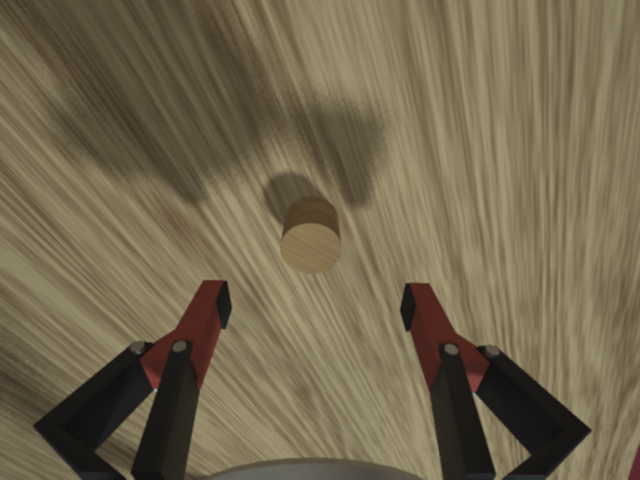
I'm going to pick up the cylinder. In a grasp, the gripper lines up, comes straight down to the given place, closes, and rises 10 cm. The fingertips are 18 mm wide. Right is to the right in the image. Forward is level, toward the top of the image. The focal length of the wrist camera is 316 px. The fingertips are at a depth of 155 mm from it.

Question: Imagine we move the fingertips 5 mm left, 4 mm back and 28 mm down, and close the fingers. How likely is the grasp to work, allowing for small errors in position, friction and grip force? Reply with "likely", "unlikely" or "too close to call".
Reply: too close to call

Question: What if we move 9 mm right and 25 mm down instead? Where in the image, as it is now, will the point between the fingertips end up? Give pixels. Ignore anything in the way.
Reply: (332, 264)

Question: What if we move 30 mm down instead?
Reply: (317, 259)

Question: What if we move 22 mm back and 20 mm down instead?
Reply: (316, 300)

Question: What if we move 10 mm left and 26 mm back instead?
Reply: (298, 331)
